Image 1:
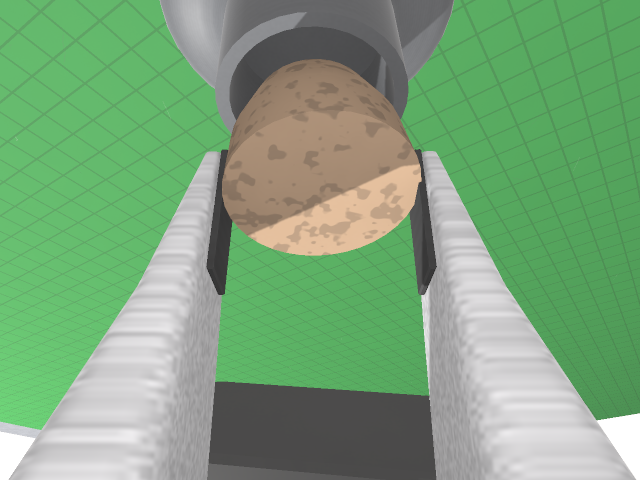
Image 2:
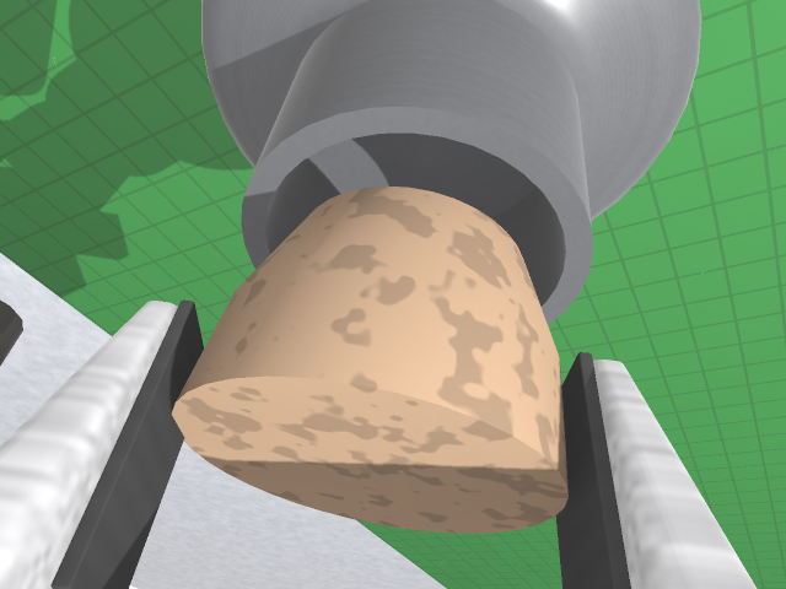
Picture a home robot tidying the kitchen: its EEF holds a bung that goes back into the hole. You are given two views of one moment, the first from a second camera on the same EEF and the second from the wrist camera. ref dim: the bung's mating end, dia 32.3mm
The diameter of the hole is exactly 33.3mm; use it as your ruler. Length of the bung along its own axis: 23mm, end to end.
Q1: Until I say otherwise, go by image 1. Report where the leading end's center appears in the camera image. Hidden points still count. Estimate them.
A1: (313, 114)

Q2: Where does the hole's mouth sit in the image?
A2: (312, 101)

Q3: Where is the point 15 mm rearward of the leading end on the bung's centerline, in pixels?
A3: (319, 164)

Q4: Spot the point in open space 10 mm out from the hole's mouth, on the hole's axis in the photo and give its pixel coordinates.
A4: (313, 136)

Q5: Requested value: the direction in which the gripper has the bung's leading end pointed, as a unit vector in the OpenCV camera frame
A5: [-0.08, -0.76, 0.64]

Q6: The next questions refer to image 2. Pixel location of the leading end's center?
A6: (409, 268)

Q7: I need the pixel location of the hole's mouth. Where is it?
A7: (411, 258)

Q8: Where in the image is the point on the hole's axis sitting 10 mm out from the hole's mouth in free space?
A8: (400, 329)

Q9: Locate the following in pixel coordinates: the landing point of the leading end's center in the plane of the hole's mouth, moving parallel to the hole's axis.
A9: (412, 251)

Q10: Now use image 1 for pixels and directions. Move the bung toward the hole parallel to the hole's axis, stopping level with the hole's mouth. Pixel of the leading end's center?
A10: (312, 106)

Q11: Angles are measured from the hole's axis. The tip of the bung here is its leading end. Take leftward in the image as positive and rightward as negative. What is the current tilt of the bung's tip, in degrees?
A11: 2.8°

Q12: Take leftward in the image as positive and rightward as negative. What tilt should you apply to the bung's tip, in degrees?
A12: -2.8°

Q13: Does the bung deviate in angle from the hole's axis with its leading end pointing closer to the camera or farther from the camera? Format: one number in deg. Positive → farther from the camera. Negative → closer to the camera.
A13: 5.5

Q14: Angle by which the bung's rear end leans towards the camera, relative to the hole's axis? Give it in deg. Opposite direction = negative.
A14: 5.5

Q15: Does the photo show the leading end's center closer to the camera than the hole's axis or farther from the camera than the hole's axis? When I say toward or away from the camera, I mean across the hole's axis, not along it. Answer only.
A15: farther

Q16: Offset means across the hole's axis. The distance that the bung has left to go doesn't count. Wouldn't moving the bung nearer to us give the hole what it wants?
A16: Yes
